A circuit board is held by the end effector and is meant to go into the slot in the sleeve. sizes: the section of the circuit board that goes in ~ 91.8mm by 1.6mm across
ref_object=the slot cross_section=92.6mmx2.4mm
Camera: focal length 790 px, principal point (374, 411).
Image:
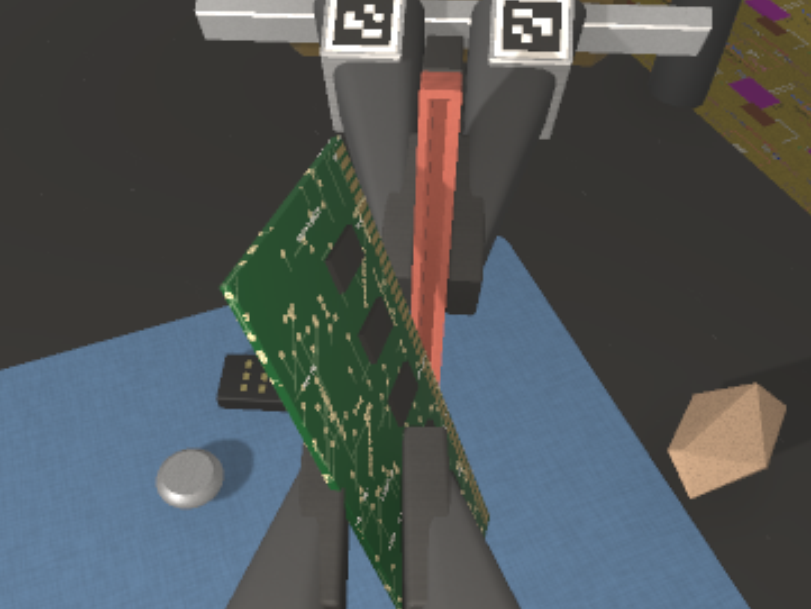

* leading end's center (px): (424, 358)
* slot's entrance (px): (427, 326)
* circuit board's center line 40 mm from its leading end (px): (364, 513)
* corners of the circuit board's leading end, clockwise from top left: (337, 150), (346, 148), (487, 509), (481, 509)
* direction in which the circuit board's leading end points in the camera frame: [0.28, -0.66, 0.69]
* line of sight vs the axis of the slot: 39°
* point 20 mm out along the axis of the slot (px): (422, 395)
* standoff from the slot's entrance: 10 mm
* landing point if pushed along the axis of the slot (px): (427, 327)

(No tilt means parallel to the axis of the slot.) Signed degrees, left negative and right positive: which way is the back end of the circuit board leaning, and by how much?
-11°

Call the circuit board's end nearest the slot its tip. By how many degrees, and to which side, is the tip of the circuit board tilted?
11° to the right

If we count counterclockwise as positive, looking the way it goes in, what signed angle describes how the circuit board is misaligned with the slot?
21°

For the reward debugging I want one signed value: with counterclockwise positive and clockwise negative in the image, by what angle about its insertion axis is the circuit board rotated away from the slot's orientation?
21°

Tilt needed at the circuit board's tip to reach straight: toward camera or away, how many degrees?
Toward, 2°

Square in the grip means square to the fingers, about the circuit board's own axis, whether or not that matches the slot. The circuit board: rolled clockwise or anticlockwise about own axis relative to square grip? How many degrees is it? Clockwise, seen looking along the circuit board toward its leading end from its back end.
anticlockwise, 21°
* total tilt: 11°
